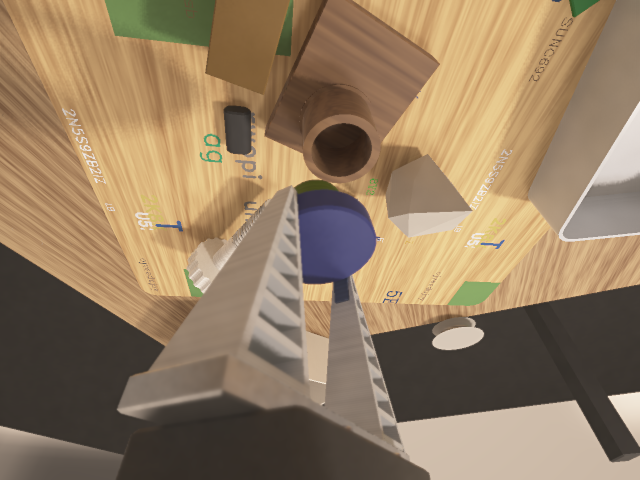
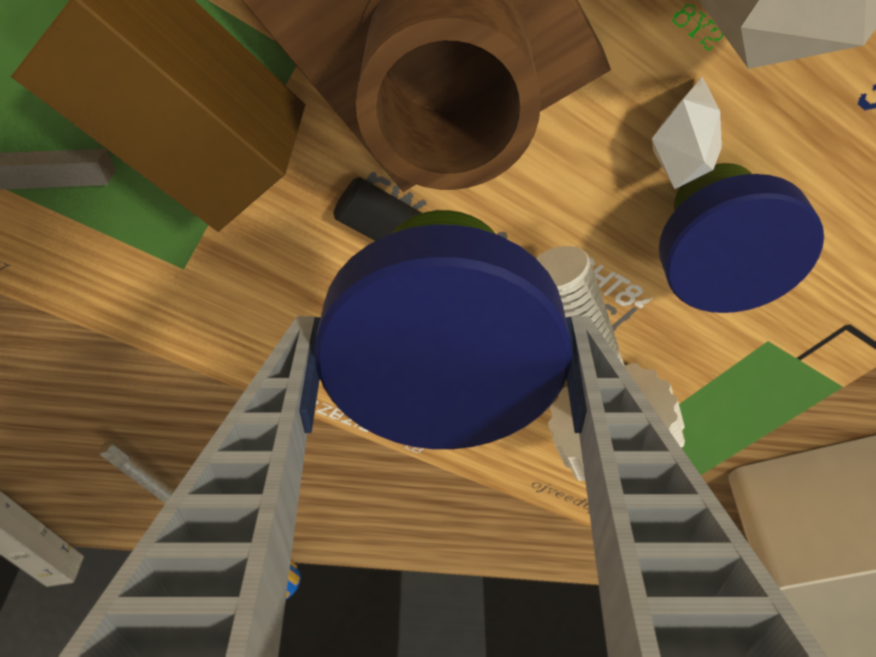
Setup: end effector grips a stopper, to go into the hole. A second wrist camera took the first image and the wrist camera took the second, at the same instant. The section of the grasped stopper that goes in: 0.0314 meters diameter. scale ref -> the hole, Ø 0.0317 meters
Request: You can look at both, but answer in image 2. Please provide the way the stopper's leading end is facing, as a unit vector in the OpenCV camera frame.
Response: [0.00, -0.63, 0.77]

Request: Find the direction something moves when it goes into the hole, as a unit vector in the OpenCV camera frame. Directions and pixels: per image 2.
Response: [0.00, -0.70, 0.72]

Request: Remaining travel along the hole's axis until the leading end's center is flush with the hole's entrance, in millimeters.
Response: 32.5 mm

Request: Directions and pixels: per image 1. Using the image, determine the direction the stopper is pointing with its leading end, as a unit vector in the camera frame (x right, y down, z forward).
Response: [-0.11, -0.68, 0.73]

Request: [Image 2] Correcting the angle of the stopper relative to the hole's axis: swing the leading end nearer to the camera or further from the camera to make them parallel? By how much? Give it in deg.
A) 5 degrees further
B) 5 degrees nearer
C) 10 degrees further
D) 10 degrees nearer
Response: B

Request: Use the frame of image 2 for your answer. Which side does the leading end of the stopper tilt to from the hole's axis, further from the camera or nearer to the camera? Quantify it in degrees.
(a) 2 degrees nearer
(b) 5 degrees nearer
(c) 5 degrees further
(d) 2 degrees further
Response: c

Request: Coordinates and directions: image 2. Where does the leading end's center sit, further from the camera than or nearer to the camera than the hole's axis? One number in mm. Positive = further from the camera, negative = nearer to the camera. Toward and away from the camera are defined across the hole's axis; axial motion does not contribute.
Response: 16.9

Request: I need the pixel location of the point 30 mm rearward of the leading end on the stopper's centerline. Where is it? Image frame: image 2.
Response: [442, 363]

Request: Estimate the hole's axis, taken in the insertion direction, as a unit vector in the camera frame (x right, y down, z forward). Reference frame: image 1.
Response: [-0.04, -0.71, 0.70]

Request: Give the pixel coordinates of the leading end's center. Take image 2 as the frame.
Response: [443, 264]

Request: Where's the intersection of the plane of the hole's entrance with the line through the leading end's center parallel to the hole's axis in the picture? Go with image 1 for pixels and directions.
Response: [312, 163]

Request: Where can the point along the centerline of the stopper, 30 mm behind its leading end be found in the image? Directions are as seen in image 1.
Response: [321, 249]

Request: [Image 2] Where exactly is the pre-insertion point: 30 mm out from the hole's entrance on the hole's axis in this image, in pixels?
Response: [448, 187]

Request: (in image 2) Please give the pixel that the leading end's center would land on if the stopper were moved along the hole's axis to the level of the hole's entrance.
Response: [443, 177]

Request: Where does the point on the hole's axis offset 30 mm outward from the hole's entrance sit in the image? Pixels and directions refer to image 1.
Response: [347, 186]

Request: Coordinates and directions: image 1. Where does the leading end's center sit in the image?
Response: [313, 202]

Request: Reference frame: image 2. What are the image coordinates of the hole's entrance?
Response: [448, 111]

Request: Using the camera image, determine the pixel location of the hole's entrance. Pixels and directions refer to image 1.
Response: [341, 151]
